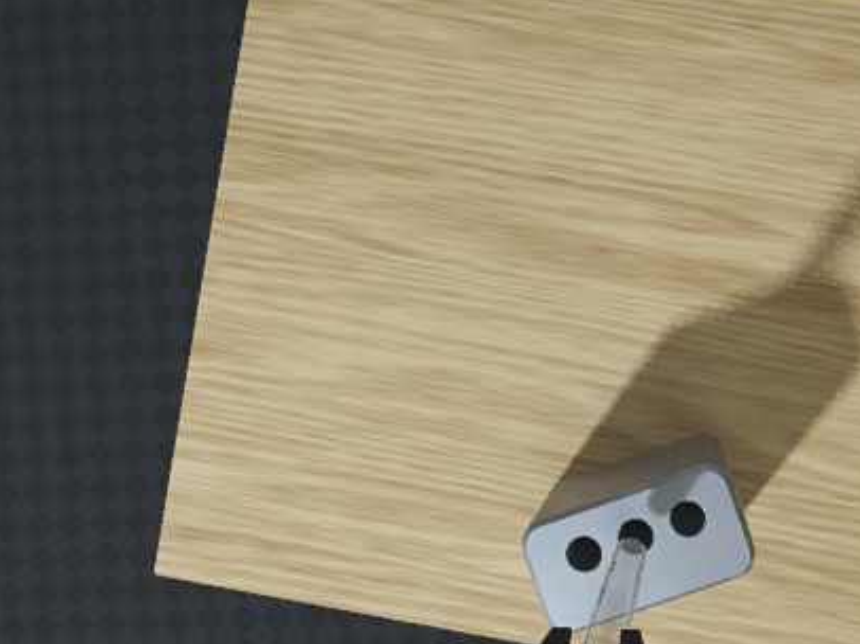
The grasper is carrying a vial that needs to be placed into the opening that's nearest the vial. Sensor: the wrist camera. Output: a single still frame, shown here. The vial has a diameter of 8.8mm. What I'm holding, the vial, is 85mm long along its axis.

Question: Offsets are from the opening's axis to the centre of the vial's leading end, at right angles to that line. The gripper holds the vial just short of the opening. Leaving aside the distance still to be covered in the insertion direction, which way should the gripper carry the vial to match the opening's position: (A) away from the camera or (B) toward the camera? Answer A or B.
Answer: B

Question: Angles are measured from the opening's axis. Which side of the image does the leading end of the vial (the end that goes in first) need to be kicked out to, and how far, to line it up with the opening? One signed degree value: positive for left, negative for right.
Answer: 2°
